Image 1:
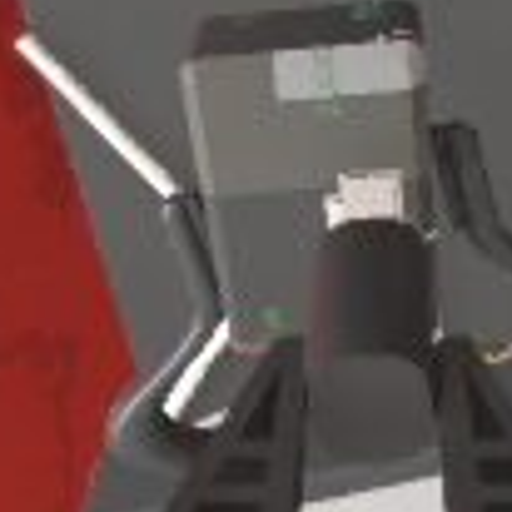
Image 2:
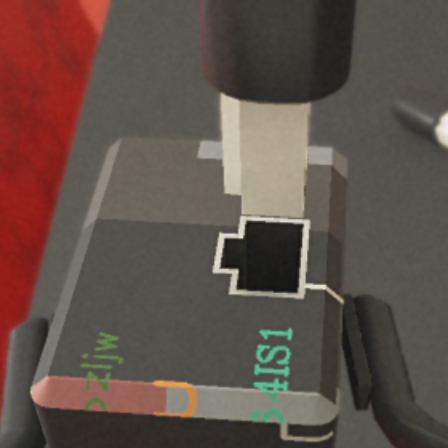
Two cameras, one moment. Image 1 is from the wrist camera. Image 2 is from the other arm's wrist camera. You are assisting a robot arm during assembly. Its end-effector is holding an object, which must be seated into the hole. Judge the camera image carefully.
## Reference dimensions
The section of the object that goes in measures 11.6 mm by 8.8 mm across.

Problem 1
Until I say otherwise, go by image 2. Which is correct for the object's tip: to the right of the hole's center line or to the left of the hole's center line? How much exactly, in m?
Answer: 0.0005 m right

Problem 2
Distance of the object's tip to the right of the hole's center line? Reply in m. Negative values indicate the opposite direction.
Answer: +0.0005

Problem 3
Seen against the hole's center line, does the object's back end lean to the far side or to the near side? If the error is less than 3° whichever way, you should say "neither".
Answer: neither

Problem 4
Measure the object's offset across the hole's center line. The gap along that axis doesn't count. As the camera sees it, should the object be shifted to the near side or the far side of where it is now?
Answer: the near side

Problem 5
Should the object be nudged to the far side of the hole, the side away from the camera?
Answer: No
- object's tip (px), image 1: (372, 216)
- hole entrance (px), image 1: (373, 214)
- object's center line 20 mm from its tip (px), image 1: (372, 294)
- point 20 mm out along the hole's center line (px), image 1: (373, 288)
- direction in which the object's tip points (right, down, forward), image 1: [0.00, -0.57, 0.82]
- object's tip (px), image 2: (276, 183)
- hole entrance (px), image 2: (271, 255)
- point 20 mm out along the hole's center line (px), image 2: (272, 103)
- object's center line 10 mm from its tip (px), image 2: (277, 105)
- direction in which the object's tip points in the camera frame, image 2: [-0.01, 0.63, 0.78]
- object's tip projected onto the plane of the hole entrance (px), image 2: (275, 235)
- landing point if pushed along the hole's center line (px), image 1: (372, 191)
